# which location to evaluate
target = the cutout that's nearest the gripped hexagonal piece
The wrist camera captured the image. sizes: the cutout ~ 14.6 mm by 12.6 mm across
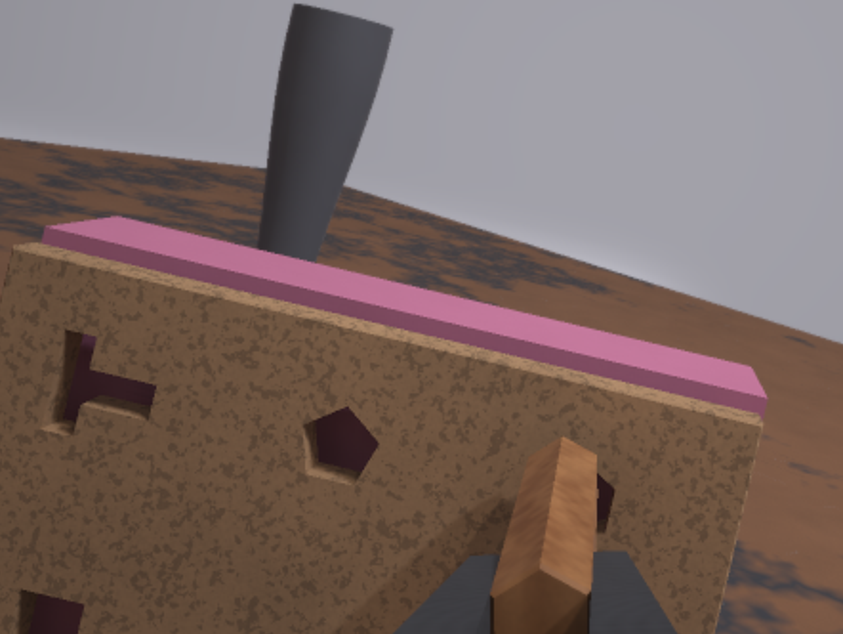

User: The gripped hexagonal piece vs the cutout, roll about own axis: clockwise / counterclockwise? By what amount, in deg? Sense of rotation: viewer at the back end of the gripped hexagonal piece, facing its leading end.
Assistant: Counterclockwise, 15 degrees
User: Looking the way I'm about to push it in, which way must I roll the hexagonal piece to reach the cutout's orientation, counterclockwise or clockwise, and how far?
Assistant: Clockwise, 15°.
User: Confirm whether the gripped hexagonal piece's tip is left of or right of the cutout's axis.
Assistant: Left
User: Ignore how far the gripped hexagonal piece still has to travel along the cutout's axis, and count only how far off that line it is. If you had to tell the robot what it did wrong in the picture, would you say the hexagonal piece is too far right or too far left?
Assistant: I'd say it's too far left.
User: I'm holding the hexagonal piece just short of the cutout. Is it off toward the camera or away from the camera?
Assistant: It's off toward the camera.
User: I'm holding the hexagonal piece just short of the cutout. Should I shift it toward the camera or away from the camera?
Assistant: I should shift it away from the camera.
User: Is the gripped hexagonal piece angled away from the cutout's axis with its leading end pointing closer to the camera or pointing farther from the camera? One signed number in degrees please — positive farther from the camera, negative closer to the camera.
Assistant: +2
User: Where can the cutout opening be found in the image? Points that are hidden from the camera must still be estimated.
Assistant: x=572, y=502
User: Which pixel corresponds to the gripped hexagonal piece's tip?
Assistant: x=563, y=474
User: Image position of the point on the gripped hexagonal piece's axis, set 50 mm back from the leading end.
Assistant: x=543, y=609
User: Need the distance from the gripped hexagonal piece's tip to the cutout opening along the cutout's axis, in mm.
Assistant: 4.0 mm
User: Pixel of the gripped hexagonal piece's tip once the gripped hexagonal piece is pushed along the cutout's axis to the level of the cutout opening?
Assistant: x=564, y=466
